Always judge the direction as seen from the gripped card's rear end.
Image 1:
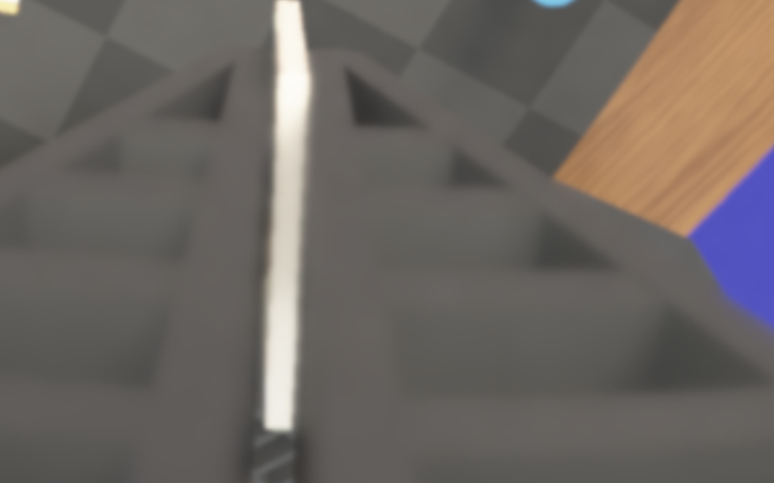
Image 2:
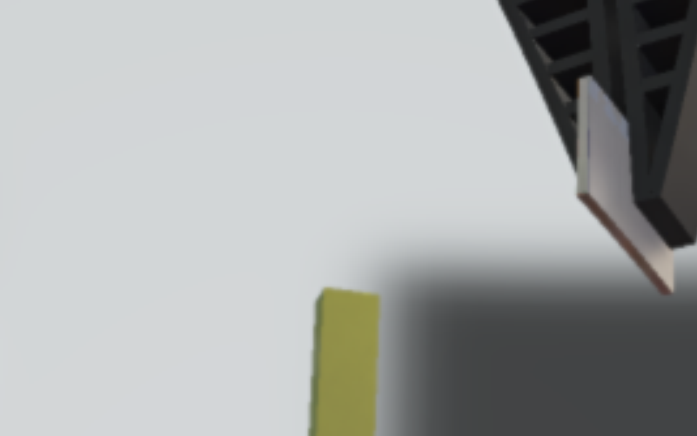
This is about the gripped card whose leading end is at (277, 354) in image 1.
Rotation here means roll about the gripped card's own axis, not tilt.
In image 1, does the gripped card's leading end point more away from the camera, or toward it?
Away

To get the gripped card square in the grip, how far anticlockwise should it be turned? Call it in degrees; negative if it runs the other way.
-2

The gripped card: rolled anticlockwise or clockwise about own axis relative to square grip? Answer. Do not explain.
Anticlockwise
